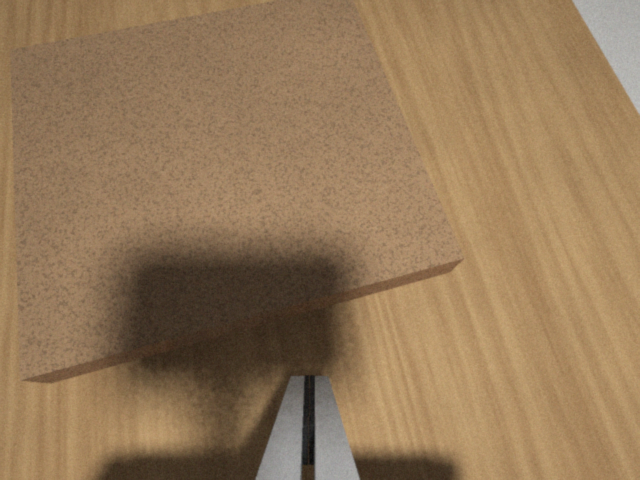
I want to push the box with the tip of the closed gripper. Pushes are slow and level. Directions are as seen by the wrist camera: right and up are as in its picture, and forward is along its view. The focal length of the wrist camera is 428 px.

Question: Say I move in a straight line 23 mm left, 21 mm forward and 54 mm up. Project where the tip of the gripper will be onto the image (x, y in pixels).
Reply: (260, 258)

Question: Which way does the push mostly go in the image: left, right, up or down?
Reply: up

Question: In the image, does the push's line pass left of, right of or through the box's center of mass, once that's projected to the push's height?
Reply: Through it

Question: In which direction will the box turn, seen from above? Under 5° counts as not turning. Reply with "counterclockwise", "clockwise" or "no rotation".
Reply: no rotation

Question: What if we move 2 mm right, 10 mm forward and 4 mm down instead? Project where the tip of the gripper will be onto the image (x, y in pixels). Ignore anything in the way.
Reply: (313, 393)

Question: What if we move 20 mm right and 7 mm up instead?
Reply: (358, 374)
